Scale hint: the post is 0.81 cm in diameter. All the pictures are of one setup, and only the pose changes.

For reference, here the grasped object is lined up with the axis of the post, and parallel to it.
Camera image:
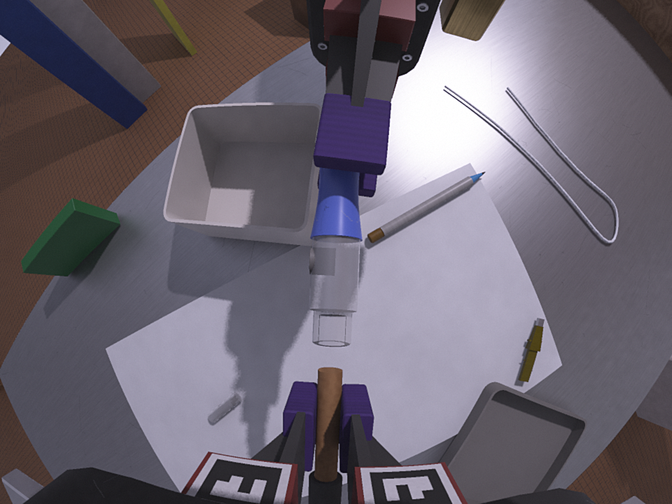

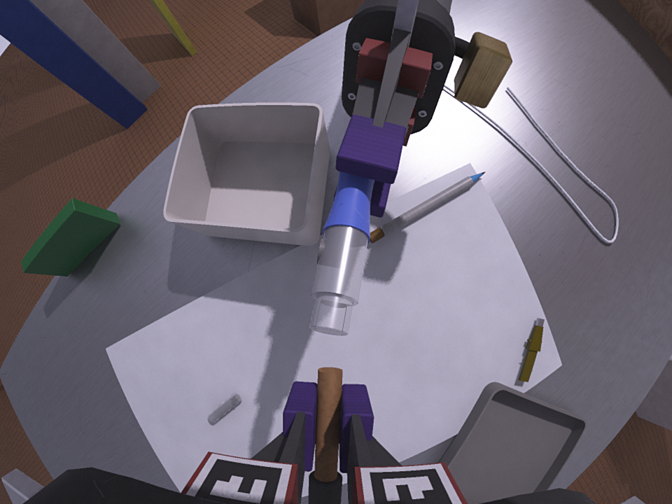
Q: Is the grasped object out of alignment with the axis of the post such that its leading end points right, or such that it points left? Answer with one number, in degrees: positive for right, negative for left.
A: -8
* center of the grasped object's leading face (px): [328, 331]

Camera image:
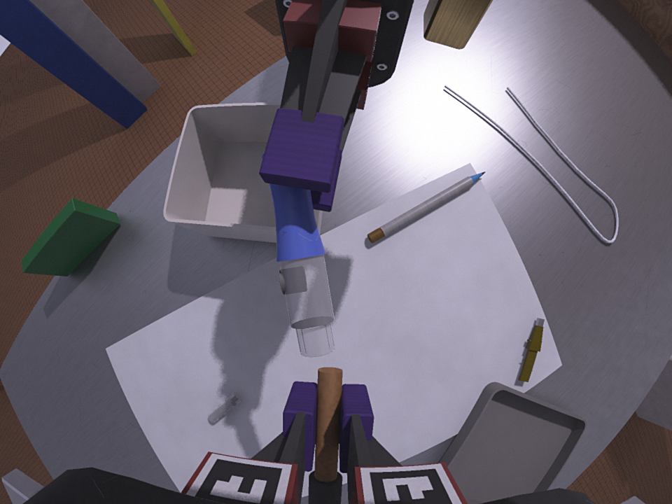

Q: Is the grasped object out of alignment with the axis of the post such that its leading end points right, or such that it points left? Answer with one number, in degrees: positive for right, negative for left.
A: 12
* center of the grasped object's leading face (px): [317, 351]

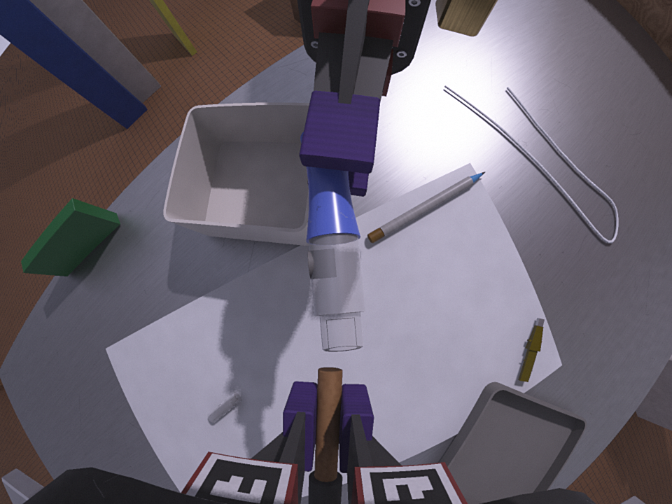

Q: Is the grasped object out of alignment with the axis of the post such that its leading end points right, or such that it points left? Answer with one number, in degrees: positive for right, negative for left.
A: 8
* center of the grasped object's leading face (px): [342, 348]
